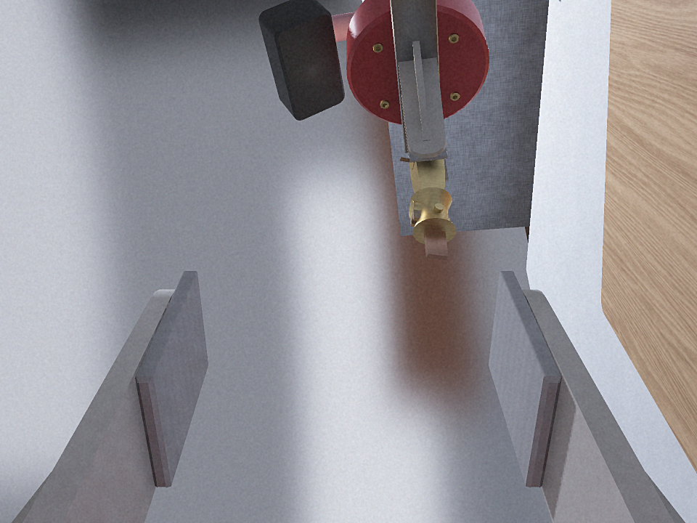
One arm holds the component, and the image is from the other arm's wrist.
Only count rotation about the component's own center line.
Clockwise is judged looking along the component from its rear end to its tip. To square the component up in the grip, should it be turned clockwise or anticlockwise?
Clockwise

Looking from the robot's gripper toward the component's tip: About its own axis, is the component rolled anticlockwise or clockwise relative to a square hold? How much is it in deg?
Anticlockwise, 20°
